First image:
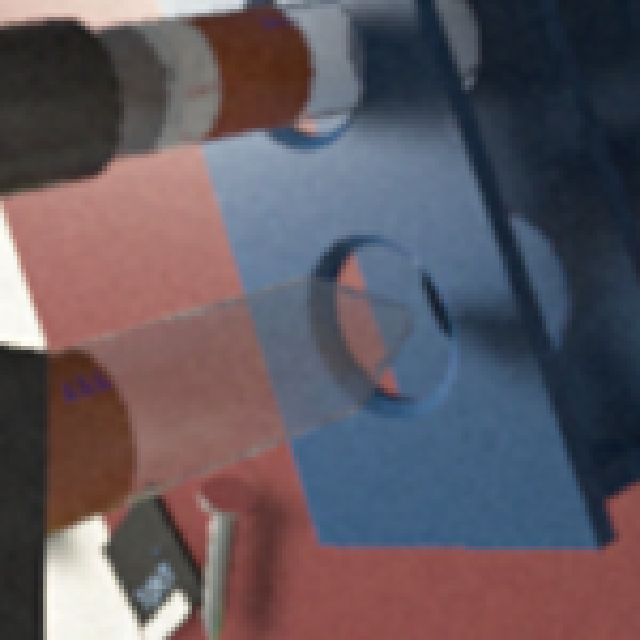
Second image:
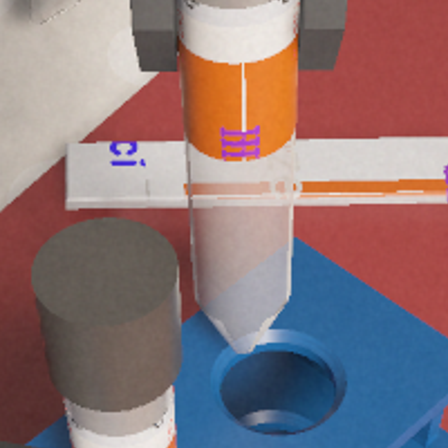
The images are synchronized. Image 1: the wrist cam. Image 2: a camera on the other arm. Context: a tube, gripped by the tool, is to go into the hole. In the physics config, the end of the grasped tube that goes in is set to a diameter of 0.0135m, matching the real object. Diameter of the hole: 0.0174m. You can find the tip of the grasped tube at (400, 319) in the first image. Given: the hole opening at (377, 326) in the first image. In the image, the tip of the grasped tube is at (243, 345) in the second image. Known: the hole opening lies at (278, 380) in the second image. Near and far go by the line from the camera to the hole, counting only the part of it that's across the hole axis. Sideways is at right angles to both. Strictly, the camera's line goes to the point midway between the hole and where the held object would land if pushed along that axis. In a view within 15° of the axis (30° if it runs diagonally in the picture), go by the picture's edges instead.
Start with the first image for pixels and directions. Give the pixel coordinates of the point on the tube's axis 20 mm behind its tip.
(263, 366)

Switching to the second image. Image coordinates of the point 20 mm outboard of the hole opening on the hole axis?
(283, 287)

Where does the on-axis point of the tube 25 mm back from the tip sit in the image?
(241, 220)

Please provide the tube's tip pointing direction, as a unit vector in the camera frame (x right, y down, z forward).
[0.08, 0.55, 0.83]

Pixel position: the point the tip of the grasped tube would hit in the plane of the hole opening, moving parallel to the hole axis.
(242, 359)

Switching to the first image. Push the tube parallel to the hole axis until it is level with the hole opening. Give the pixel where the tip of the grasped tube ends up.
(421, 311)

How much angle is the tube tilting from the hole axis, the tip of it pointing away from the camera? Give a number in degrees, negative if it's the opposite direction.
1

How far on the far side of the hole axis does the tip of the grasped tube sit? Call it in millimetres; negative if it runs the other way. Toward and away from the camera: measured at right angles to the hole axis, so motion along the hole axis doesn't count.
-6.6

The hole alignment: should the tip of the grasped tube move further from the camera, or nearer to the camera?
Further

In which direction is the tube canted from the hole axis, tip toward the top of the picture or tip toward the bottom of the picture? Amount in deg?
1° down

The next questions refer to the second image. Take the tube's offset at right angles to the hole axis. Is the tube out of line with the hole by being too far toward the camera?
No

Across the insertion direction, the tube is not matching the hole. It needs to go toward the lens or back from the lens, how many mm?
Toward the lens, 3.8 mm.
